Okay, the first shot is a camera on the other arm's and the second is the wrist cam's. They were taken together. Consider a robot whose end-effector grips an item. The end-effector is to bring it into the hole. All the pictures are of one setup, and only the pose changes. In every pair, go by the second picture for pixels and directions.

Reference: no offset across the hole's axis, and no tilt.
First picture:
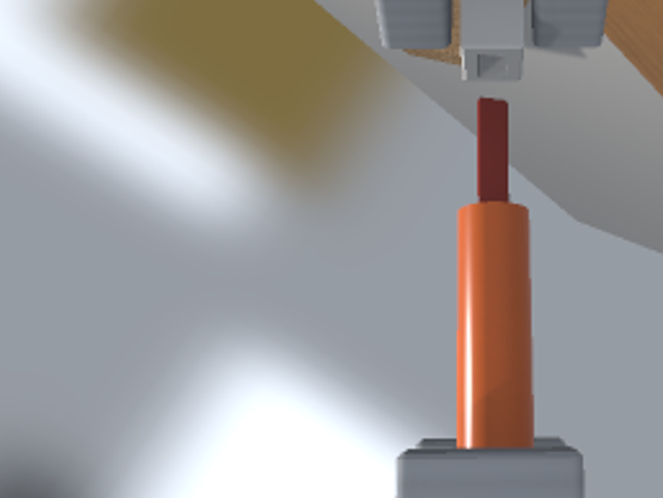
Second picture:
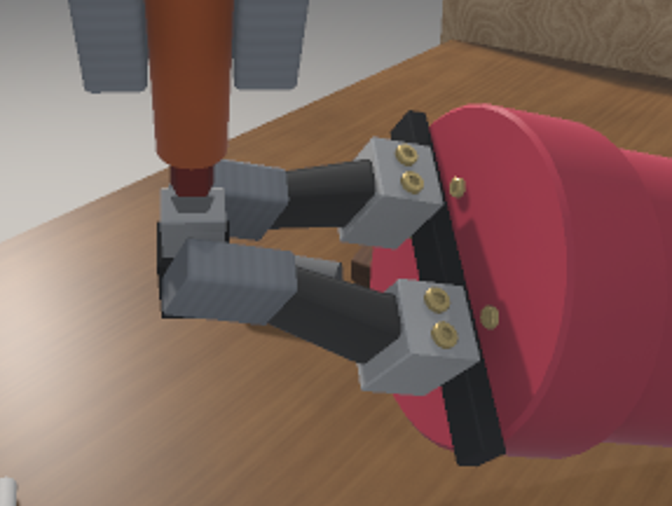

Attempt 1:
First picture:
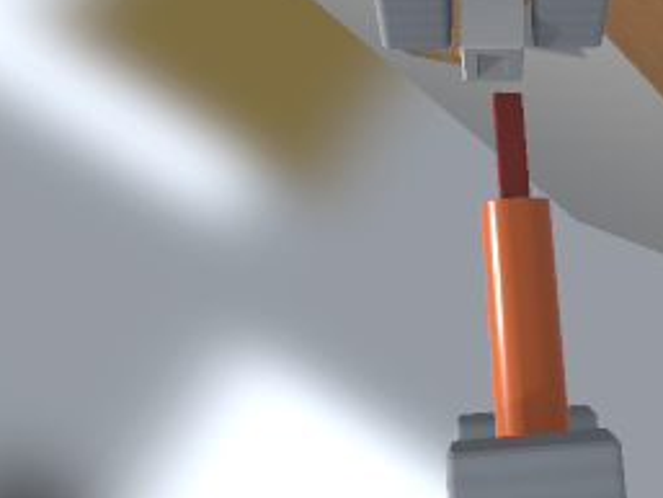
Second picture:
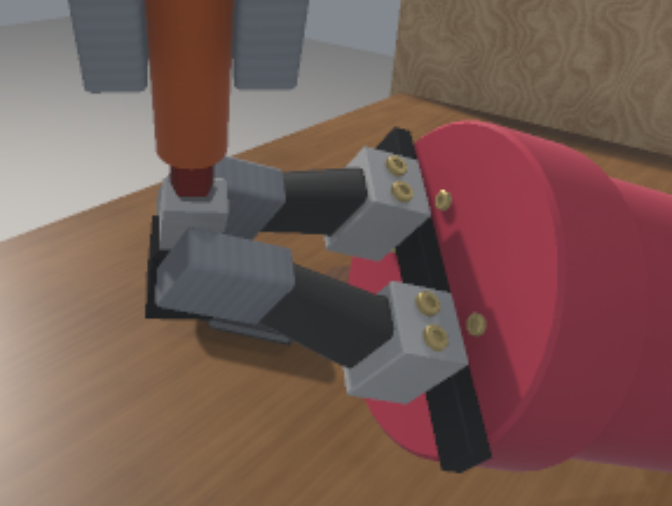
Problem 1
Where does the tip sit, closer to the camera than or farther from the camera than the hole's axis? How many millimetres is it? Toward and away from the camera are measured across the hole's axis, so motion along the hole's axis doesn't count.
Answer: Closer, 2.1 mm
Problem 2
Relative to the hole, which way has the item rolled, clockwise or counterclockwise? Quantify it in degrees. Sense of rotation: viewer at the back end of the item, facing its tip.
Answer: 0°

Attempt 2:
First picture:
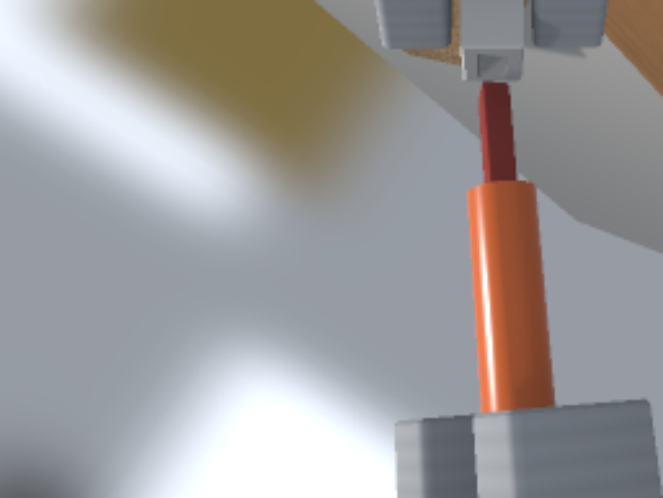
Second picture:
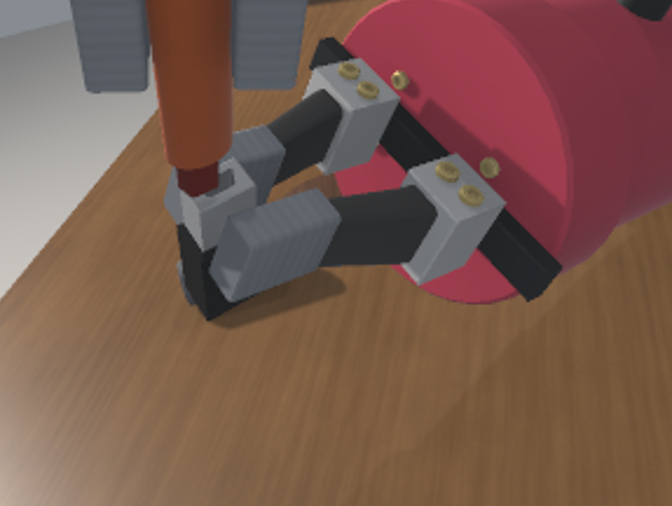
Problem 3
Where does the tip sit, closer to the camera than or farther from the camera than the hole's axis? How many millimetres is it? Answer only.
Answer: Closer, 1.8 mm
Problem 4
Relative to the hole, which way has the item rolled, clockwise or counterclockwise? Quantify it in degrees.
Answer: Clockwise, 5°
